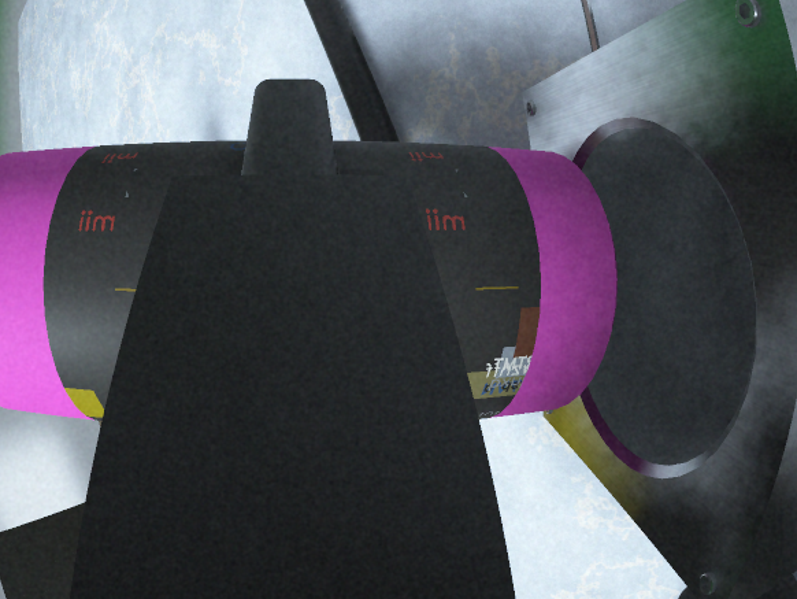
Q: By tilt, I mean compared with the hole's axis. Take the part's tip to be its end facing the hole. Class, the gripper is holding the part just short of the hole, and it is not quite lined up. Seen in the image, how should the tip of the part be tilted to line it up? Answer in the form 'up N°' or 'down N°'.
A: up 6°

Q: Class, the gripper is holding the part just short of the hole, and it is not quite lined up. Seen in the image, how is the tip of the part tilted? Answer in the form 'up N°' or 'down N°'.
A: down 6°

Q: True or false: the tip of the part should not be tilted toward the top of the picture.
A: False

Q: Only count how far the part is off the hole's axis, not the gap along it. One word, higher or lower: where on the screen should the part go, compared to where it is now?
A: lower

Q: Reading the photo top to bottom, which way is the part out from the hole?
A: Toward the top

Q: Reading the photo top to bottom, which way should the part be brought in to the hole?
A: Toward the bottom

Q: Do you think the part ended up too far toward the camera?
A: No

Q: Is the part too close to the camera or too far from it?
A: Too far

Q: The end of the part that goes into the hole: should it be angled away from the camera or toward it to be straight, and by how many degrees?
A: Toward the camera, 8°

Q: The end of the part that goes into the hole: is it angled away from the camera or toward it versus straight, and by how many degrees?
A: Away from the camera, 8°

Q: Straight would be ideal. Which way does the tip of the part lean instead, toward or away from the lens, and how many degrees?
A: Away from the lens, 8°
